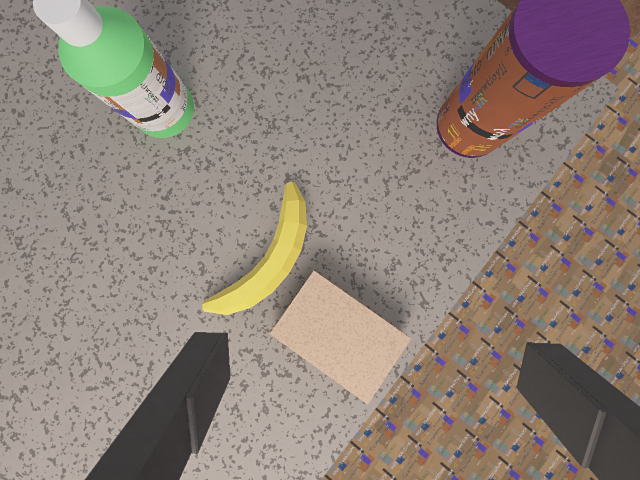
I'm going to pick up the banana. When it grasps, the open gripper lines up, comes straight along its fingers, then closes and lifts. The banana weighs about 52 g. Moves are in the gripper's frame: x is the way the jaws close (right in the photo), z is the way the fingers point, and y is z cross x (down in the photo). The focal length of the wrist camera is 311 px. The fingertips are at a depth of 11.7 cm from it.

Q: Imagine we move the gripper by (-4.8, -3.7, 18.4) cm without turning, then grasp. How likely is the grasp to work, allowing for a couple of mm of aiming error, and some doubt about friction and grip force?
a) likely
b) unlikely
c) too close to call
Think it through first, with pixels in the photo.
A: Open fingertips: (235, 194) and (354, 197)
Their height above the table: 0.9 cm
Way in: clear.
The fingers overlap it by 1.6 cm from their tips.
Width at the pads: 2.1 cm
Once gripped, the pads press on it about 5° from head-on.
Weight: about 52 g
Center of mass: (269, 259)
The pads can hold that.
Answer: a
